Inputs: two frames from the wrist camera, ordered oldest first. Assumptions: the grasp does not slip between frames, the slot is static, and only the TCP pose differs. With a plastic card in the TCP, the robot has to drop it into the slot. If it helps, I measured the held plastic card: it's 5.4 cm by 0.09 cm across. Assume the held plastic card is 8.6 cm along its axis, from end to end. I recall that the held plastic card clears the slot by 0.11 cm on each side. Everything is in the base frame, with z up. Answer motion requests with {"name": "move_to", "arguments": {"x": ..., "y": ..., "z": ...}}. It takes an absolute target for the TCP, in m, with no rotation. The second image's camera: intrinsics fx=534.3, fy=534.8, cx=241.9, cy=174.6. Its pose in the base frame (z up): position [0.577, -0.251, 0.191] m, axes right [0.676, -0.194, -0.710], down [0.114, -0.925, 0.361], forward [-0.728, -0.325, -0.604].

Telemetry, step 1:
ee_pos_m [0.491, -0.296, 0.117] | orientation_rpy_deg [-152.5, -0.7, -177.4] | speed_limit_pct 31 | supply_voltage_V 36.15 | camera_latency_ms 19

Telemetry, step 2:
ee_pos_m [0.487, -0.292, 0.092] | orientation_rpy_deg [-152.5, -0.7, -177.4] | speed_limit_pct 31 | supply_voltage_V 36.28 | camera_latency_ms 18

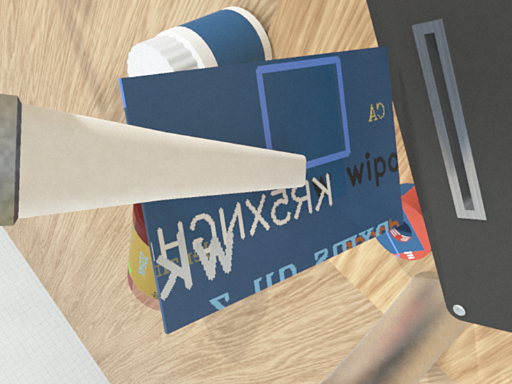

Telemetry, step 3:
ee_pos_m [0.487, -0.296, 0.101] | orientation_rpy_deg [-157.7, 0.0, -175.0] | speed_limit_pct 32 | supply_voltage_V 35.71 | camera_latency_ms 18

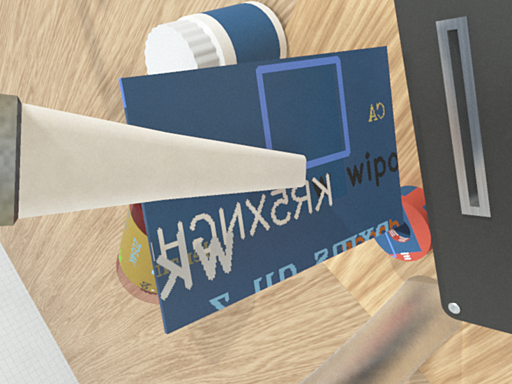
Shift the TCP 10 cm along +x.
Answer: {"name": "move_to", "arguments": {"x": 0.587, "y": -0.296, "z": 0.101}}

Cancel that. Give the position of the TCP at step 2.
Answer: [0.487, -0.292, 0.092]
